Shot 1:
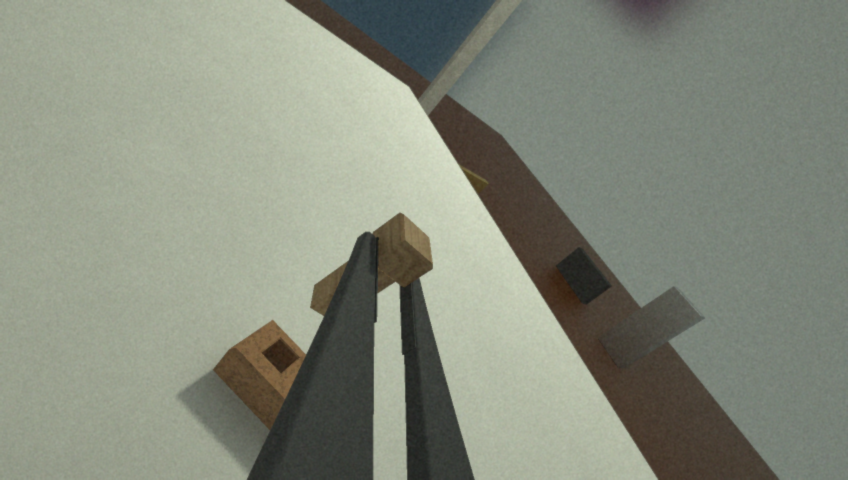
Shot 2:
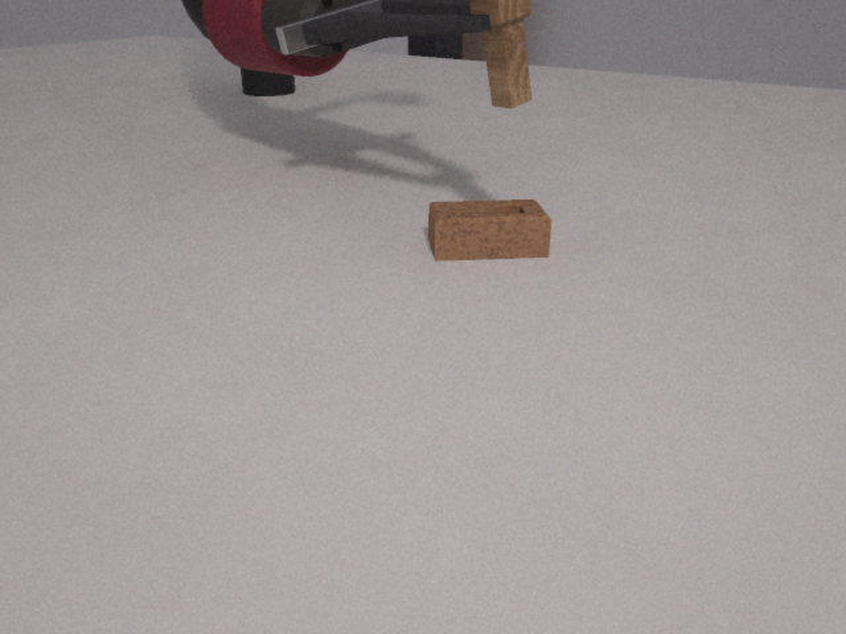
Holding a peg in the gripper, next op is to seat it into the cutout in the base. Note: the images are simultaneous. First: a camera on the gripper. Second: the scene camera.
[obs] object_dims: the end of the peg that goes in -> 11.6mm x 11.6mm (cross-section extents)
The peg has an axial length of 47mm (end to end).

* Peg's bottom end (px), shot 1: (323, 303)
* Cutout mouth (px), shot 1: (280, 355)
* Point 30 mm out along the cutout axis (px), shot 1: (316, 316)
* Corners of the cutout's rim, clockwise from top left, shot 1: (261, 352), (280, 338), (298, 357), (281, 373)
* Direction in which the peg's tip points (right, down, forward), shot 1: [-0.77, 0.52, 0.36]
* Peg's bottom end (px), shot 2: (511, 103)
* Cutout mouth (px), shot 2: (508, 209)
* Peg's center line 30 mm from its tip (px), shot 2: (502, 27)
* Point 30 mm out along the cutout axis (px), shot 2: (512, 138)
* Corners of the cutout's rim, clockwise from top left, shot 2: (492, 205), (520, 204), (526, 213), (497, 213)
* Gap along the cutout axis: 43 mm
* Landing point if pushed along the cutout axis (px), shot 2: (507, 204)
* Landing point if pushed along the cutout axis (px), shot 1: (270, 362)
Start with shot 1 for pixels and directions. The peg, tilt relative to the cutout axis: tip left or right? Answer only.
Left
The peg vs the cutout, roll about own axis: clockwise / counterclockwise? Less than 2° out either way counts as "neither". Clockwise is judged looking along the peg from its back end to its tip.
Counterclockwise
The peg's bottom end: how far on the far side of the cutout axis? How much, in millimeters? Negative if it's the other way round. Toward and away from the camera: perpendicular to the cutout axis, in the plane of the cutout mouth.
-6
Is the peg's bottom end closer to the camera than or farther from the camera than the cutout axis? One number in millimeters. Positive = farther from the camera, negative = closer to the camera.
-6
